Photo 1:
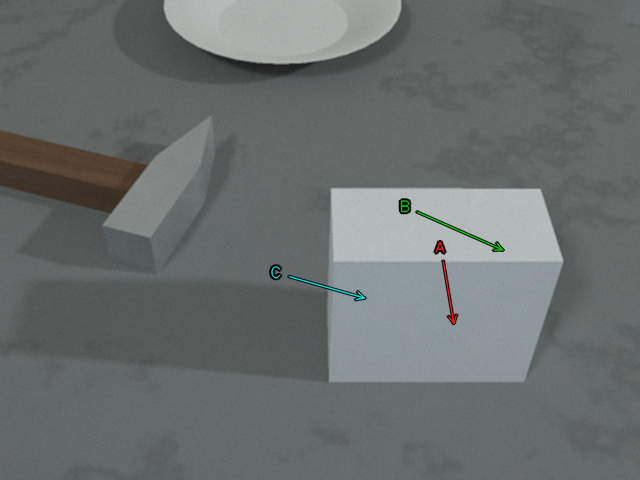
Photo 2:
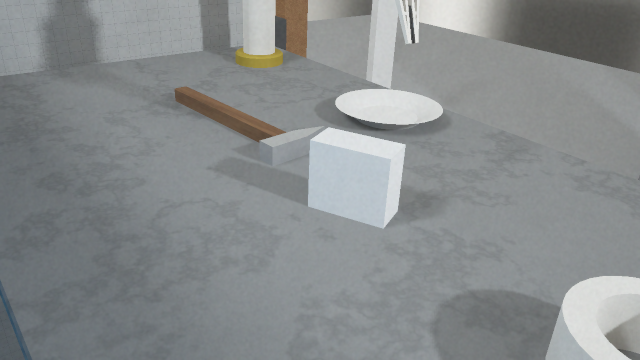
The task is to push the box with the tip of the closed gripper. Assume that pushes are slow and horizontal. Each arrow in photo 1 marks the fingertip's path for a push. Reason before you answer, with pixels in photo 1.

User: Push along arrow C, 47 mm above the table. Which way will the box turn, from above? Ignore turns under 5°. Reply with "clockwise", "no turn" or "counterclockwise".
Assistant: Center of mass: (431, 288)
Path: (289, 276) to (364, 297)
Looking along the push, its line passes 24 mm right of the center of mass.
Pushing on the right turns it counterclockwise.
Answer: counterclockwise
